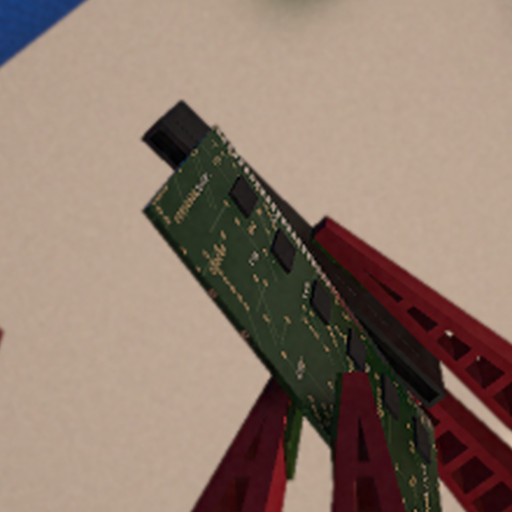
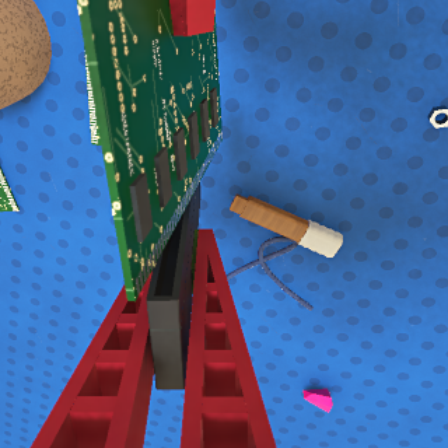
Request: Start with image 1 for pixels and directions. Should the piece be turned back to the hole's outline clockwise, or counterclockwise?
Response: counterclockwise

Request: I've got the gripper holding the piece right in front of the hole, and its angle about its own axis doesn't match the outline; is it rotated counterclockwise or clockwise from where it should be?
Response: It's rotated 11° clockwise from where it should be.

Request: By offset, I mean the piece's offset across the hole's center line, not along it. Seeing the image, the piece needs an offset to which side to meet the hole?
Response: The left

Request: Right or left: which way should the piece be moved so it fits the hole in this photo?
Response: left

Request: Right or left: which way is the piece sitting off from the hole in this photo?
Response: right

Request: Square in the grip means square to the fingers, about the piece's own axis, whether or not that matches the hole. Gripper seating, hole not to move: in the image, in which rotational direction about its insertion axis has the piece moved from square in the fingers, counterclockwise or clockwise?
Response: Counterclockwise

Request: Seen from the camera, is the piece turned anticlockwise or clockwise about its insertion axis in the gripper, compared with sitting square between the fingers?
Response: Anticlockwise

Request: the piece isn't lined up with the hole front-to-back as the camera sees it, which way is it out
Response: back, away from the camera
